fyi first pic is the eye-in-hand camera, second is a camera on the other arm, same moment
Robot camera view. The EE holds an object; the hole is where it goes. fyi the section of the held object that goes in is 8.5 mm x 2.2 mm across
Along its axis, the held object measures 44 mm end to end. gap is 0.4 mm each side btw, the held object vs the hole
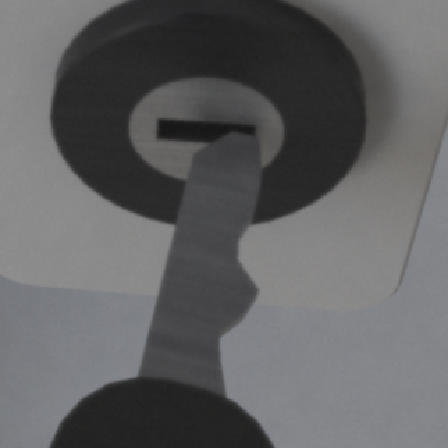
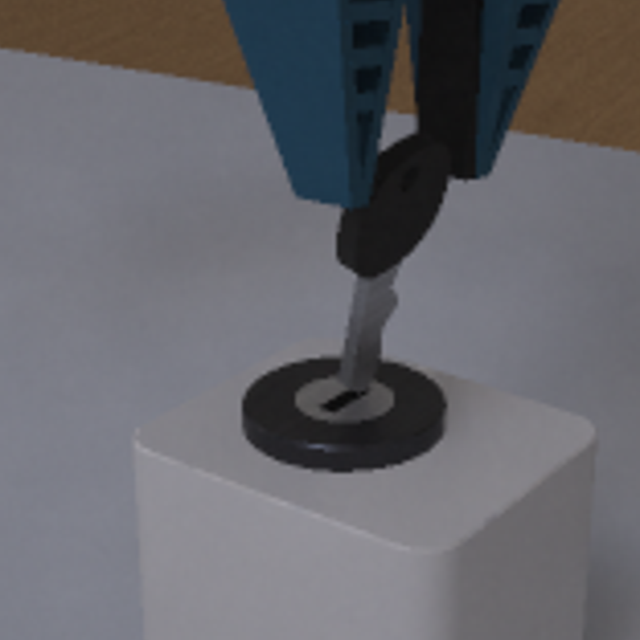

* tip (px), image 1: (244, 139)
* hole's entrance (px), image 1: (206, 132)
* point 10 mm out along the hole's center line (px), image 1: (202, 214)
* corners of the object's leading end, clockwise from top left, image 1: (232, 131), (259, 137), (257, 147), (230, 141)
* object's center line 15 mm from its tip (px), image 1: (209, 288)
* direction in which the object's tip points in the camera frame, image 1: [0.26, -0.87, 0.43]
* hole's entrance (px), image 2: (344, 399)
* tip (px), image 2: (359, 385)
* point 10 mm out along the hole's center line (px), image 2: (344, 337)
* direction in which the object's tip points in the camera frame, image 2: [-0.21, 0.72, 0.67]
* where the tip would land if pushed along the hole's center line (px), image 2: (359, 389)
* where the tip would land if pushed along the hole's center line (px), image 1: (244, 134)
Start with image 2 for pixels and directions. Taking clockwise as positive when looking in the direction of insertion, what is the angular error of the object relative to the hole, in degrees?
2°
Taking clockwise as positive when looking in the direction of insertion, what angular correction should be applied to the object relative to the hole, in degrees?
-2°
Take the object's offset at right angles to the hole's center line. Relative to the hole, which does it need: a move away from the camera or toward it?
toward
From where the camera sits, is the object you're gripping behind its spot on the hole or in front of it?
Behind
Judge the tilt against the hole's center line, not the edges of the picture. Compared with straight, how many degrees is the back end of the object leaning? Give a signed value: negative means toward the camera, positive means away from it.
-18°
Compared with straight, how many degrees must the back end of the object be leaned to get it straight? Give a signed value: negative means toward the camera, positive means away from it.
+18°
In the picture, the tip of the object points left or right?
left
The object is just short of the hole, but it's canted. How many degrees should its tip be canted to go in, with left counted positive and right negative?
-8°
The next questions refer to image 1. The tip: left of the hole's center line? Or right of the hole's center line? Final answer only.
right
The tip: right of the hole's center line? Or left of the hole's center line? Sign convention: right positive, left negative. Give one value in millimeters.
3.6
